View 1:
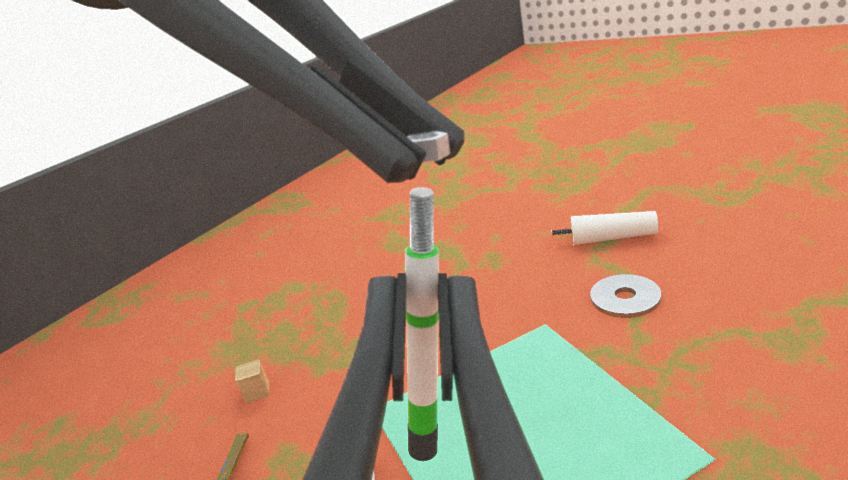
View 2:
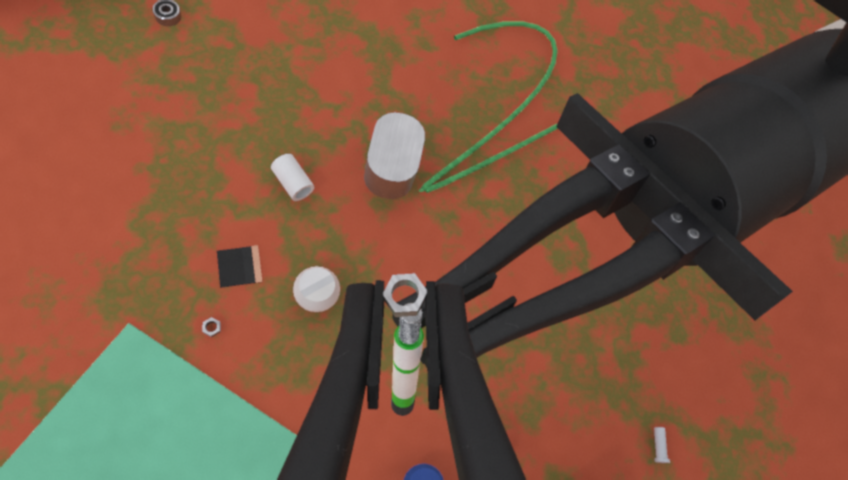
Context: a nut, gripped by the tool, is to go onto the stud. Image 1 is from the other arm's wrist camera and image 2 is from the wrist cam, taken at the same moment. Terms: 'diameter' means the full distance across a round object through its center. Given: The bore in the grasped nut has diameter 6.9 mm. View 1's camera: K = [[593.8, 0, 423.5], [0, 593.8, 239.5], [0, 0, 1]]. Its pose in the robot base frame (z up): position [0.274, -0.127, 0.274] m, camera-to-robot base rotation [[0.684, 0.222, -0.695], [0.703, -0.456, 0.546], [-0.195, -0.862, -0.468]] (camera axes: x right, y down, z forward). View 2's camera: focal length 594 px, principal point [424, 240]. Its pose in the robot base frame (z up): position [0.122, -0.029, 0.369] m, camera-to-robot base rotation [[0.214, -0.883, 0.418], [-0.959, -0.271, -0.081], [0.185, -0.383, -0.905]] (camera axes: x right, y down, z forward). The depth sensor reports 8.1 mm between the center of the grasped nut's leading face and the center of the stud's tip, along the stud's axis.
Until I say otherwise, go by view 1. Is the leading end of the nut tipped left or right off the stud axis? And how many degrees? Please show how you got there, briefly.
Leading end at [426, 157]
10 mm back along its center line: [421, 115]
If it were straight, that would be at [426, 116]
The difference has a component of 5.4 px left
At about 4.32 px/mm, that's 5.4 / 4.32 = 1.2 mm
Its back end leans asin(1.2 / 10) = 7° that way, so its leading end points right
Answer: Right, 7 deg
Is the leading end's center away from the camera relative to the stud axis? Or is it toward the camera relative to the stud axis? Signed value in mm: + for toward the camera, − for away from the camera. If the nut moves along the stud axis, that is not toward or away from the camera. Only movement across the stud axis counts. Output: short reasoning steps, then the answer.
View 1: leading end at [426, 157], stud at [421, 191]
View 2: leading end at [405, 298], stud at [411, 312]
Let g be the gap along the axis, d the offset away from view 1's camera, and s the offset to the right in view 1
s ≈ 1.3 mm
In view 1 it looks 8.1 mm out along the axis: 0.92 g + 0.38 d = 8.1
In view 2 it looks -1.9 mm across the axis (right is positive): -0.78 d - 0.62 s = -1.9
Solving: g = 8.2 mm, d = 1.4 mm
Answer: -1.4
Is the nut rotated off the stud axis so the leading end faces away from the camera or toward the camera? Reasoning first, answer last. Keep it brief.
Leading end at [426, 157]
10 mm back along its center line: [421, 115]
If it were straight, that would be at [426, 116]
The difference has a component of 1.3 px away from the camera
At about 1.16 px/mm, that's 1.3 / 1.16 = 1.1 mm
Its back end leans asin(1.1 / 10) = 6° that way, so its leading end points toward the camera
Answer: Toward
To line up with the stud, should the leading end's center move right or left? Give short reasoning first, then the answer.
Leading end at [426, 157], stud at [421, 191]
Gap along the axis ≈ 8.1 mm
Pushed straight on, it lands at [426, 189]
Its miss has a component of 5.2 px right
Scale that way ≈ 4.11 px/mm
Offset = 5.2 / 4.11 = 1.3 mm
Answer: Left
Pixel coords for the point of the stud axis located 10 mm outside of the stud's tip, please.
[421, 152]
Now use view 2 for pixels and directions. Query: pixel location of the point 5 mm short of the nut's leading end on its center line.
[405, 292]
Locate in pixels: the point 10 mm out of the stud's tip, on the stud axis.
[412, 296]
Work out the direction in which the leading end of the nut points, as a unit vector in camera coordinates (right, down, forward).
[-0.03, 0.37, 0.93]
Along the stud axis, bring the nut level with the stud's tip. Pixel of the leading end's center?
[404, 311]
